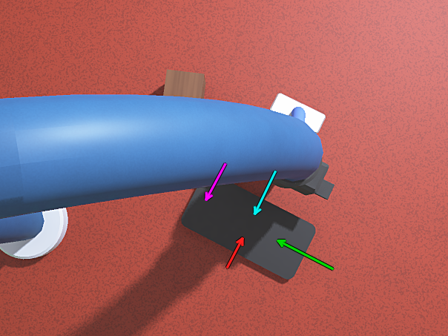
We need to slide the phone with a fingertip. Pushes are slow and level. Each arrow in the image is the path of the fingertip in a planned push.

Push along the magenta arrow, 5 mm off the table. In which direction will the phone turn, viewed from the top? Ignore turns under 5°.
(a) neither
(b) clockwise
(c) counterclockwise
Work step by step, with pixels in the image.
The push goes from (225, 164) to (206, 199).
In the image, it goes mostly down.
The center of mass is at (248, 225).
The push's line passes left of the center of mass.
Pushing down, left of the center of mass, turns it counterclockwise.
Answer: c
